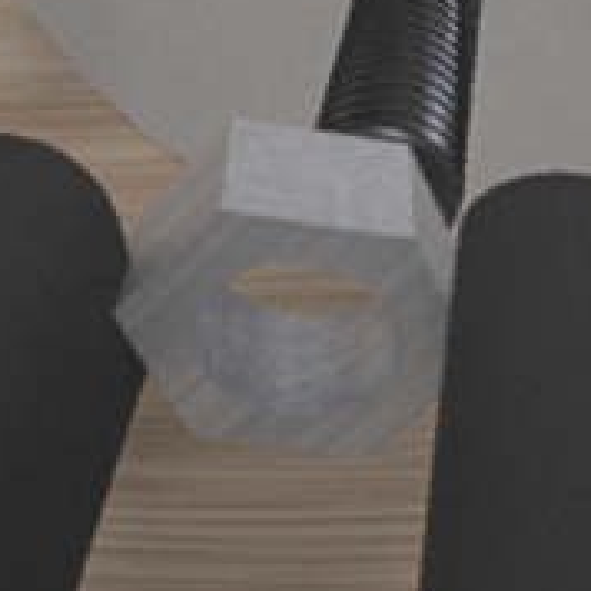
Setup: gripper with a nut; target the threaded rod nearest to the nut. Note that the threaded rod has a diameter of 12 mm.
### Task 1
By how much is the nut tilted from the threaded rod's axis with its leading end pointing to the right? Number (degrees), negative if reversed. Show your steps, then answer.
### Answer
Leading end at (301, 244)
10 mm back along its center line: (297, 342)
If it were straight, that would be at (276, 340)
The difference has a component of 20.8 px to the right
At about 16.8 px/mm, that's 20.8 / 16.8 = 1.2 mm
Its back end leans asin(1.2 / 10) = 7° that way, so its leading end points to the left
So: -7
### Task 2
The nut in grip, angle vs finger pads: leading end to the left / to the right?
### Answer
left
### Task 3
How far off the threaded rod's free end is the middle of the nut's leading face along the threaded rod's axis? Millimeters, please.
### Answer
7.6 mm
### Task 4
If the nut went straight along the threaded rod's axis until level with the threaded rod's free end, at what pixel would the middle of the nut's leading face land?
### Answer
(318, 181)
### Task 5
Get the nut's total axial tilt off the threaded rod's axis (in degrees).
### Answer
7
